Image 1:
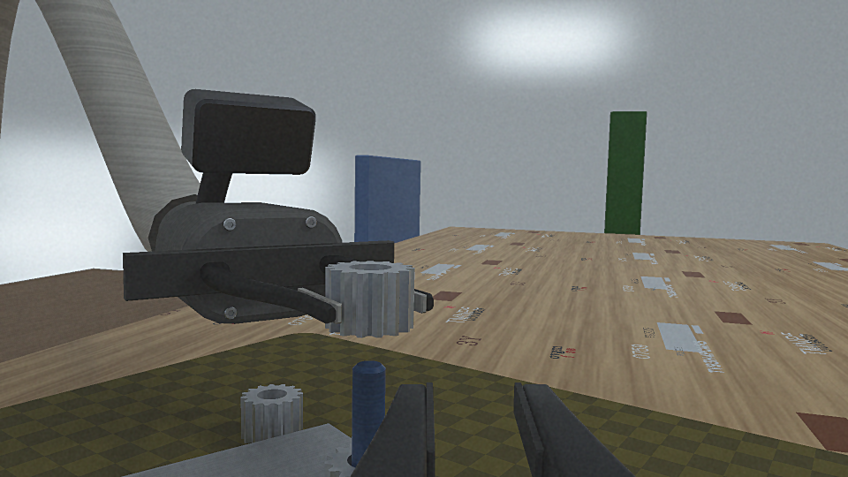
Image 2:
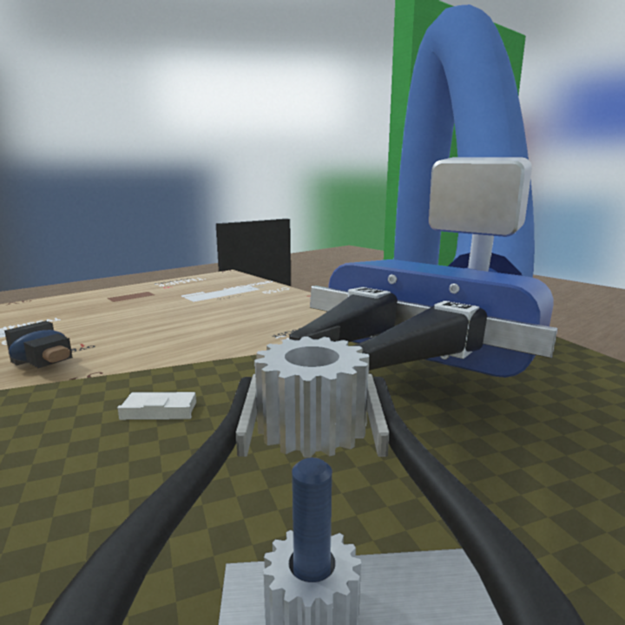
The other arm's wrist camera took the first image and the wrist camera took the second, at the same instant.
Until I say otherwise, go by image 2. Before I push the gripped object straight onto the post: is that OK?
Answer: Yes. It's lined up and straight, so slide it straight on.

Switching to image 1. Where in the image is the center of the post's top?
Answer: (369, 364)

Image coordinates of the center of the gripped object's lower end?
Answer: (369, 326)

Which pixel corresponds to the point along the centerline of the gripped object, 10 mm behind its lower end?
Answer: (370, 293)

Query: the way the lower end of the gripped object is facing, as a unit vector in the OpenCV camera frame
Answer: [-0.02, 0.99, 0.10]

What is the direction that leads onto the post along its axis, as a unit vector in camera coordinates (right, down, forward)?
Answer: [-0.02, 0.99, 0.10]

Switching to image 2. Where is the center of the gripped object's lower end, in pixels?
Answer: (312, 425)

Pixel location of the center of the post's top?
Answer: (312, 466)

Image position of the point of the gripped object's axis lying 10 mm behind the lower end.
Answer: (312, 387)

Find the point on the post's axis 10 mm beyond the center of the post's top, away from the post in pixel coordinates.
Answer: (312, 430)

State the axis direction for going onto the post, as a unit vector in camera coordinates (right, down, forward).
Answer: [0.00, 0.96, 0.29]

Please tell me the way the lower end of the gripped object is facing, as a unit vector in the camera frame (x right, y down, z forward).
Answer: [0.00, 0.96, 0.29]

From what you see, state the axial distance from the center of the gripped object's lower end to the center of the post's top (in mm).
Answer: 11.5 mm

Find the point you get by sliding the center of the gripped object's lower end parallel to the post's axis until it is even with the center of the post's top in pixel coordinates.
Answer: (312, 466)

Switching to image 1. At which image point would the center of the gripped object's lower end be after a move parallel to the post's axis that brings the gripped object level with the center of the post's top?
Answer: (369, 364)
